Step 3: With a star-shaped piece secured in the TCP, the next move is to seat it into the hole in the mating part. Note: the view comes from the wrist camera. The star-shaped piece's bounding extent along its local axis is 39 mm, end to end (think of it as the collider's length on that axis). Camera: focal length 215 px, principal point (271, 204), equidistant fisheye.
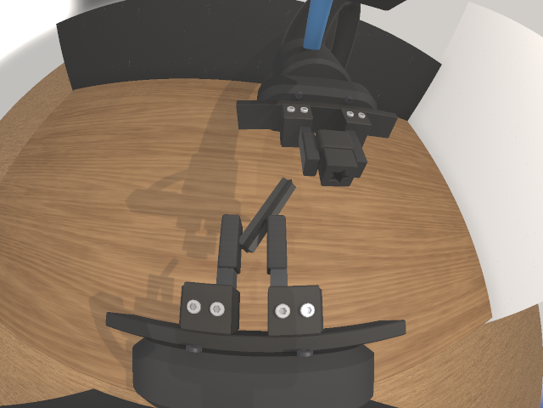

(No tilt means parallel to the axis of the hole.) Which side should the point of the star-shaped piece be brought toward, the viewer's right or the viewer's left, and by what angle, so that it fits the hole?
The viewer's left, 29°
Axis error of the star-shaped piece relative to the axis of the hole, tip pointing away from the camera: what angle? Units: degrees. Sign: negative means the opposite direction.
10
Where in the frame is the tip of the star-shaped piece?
(288, 182)
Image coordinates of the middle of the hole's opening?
(339, 176)
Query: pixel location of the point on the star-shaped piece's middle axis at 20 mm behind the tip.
(268, 213)
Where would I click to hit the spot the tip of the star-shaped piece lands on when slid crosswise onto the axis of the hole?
(340, 182)
